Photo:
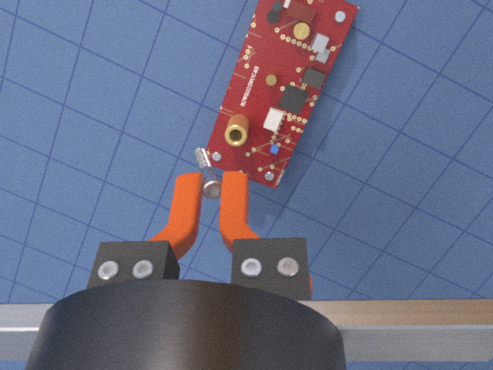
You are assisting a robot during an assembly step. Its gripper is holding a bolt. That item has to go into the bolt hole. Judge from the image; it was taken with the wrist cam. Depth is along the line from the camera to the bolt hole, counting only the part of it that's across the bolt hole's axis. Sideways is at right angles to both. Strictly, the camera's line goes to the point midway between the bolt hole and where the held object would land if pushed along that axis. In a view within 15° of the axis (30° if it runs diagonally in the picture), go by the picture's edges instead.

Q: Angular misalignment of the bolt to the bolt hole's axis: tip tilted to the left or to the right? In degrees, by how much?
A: left, 19 degrees
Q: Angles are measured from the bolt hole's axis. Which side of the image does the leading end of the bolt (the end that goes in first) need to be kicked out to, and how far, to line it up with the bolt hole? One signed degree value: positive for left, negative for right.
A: -19°
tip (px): (200, 152)
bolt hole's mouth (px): (235, 136)
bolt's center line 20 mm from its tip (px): (210, 182)
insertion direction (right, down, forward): [0.06, -0.42, 0.91]
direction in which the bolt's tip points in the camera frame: [-0.24, -0.50, 0.83]
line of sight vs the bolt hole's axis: 19 degrees
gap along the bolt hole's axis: 26.6 mm
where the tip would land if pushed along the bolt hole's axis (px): (211, 129)
